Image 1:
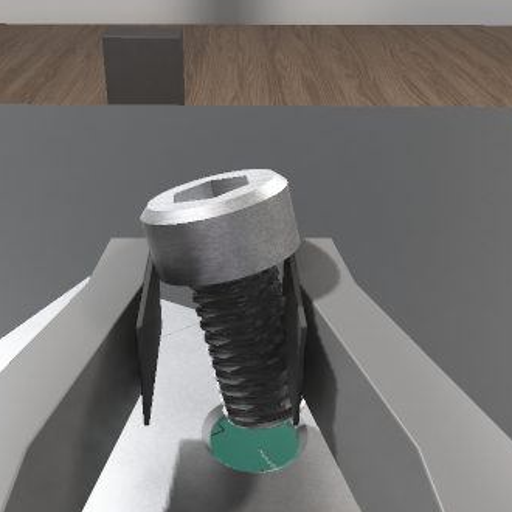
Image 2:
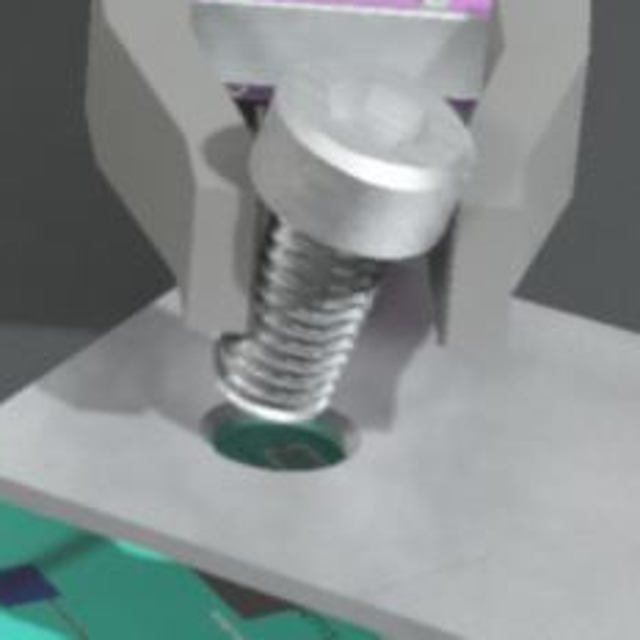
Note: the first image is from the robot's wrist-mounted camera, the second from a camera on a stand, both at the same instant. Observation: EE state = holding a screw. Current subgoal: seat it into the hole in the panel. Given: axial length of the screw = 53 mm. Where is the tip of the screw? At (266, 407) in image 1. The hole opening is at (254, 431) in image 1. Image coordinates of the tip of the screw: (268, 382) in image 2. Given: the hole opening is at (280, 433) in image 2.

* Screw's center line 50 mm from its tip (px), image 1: (214, 201)
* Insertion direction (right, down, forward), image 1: [0.00, 0.85, 0.53]
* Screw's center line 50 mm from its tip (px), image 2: (374, 126)
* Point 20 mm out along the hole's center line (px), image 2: (290, 316)
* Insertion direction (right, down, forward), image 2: [-0.07, 0.94, 0.34]
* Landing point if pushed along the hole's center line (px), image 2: (264, 430)
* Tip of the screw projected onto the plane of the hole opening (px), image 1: (265, 433)

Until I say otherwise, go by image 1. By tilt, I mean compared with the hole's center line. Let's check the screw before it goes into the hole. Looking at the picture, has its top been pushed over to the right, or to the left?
Left

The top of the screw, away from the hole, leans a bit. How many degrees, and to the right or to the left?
15° to the left

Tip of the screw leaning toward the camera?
Yes

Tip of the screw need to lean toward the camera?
No

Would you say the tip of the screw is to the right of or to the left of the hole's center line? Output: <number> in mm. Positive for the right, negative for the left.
2.5

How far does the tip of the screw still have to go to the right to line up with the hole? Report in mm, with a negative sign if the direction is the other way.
-2.5
